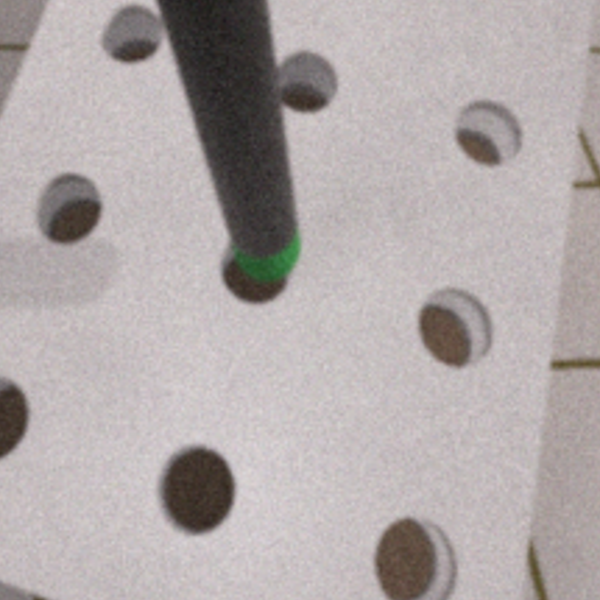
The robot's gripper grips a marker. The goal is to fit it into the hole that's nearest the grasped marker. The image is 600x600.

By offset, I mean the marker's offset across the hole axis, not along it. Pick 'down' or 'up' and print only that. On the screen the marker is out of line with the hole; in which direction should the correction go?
down

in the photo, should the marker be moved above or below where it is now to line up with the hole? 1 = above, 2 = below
2

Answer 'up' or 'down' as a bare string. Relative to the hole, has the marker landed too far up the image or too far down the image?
up

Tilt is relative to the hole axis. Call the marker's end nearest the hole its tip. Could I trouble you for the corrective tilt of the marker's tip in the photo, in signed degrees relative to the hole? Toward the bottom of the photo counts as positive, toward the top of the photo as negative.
-6°

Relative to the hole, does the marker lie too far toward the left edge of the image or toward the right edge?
It lies too far toward the right edge.

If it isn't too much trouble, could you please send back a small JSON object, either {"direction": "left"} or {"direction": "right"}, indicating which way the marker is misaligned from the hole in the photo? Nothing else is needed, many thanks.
{"direction": "right"}

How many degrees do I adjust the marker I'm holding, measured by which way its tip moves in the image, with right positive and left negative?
-6°
